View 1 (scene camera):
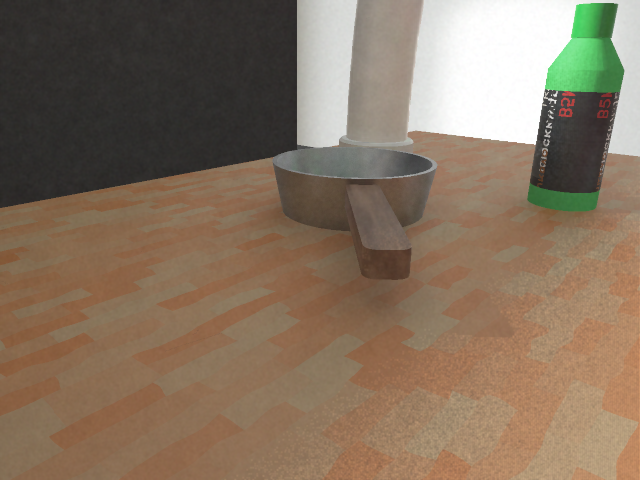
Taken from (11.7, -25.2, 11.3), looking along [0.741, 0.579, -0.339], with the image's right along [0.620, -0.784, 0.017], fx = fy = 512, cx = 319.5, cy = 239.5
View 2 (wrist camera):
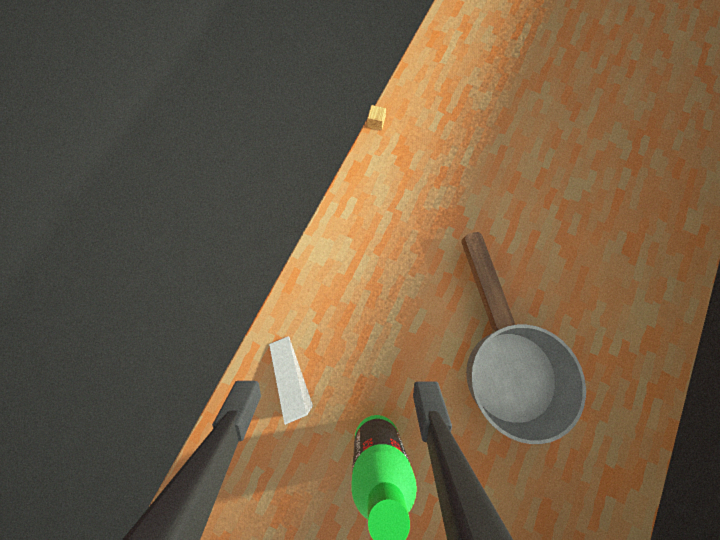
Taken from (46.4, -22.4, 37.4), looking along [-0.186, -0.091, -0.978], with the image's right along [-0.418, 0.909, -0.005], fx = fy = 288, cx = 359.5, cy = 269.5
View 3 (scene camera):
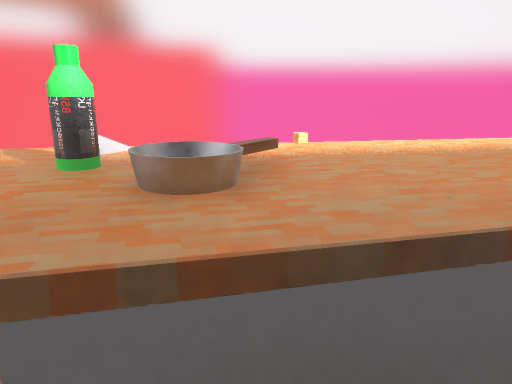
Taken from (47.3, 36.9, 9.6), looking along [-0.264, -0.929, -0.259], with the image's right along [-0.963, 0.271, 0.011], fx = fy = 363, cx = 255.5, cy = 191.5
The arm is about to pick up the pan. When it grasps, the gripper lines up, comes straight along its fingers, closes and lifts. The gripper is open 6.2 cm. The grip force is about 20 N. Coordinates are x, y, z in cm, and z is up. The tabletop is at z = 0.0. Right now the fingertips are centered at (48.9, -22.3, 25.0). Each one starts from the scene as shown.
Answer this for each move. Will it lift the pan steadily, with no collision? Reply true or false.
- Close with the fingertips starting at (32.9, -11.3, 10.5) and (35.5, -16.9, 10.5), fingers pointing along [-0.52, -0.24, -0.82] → false
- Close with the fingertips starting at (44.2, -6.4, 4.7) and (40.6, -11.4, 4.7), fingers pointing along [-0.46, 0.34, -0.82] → false
